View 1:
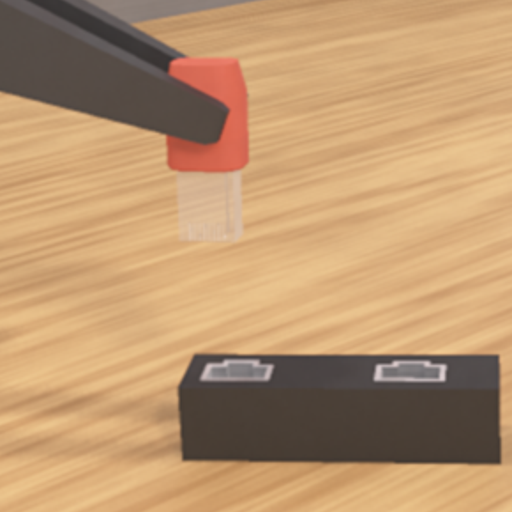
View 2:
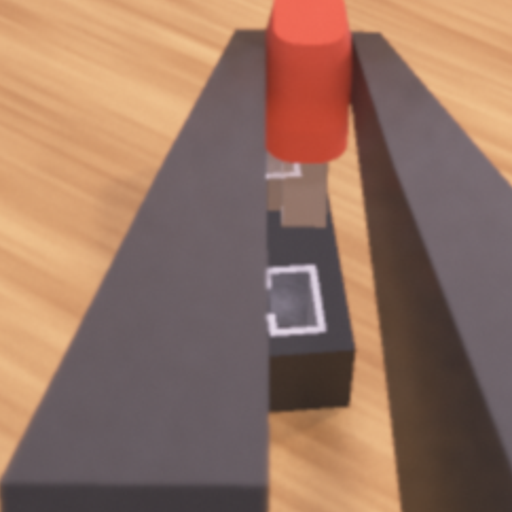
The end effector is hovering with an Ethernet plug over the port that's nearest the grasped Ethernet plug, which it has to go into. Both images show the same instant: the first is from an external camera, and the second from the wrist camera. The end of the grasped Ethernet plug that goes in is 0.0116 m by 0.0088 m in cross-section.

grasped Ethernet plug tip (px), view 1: (211, 238)
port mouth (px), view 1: (237, 372)
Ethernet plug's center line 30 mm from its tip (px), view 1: (205, 91)
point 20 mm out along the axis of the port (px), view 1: (232, 280)
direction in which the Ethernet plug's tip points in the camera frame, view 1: [0.04, 0.96, 0.29]
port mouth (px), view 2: (293, 299)
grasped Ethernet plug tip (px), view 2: (303, 199)
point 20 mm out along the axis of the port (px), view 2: (297, 220)
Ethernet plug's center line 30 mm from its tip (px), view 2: (308, 48)
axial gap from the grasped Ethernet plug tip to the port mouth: 29.0 mm
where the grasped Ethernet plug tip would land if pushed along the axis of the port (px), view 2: (296, 318)
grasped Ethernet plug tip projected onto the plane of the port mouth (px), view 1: (218, 372)
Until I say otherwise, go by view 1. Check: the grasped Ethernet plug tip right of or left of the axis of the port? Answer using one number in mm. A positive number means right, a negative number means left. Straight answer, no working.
-3.9
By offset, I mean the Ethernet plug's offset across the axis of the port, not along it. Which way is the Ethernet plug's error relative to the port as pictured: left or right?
Left
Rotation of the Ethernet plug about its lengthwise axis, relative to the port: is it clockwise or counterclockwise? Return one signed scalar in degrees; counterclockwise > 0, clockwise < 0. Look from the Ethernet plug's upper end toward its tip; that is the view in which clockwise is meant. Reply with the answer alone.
-6
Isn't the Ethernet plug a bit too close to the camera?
No
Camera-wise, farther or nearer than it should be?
Farther
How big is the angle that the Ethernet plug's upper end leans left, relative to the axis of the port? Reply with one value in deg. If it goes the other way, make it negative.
-1
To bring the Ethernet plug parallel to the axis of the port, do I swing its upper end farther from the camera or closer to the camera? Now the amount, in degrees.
closer, 1 degree
